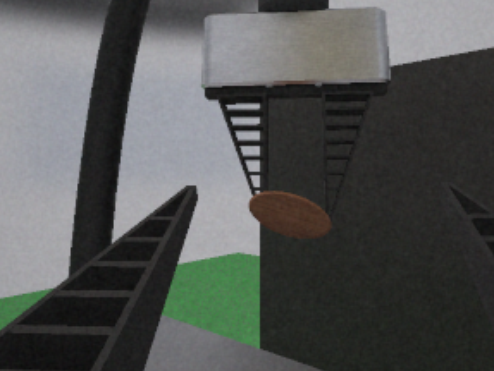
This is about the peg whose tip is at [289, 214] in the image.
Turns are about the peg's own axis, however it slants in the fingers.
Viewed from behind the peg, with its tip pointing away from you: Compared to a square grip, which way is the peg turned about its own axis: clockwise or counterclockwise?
counterclockwise

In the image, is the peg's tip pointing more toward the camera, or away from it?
toward

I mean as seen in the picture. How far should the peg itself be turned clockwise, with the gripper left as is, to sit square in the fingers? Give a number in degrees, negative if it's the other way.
-17

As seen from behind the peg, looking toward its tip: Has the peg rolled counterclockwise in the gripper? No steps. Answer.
yes
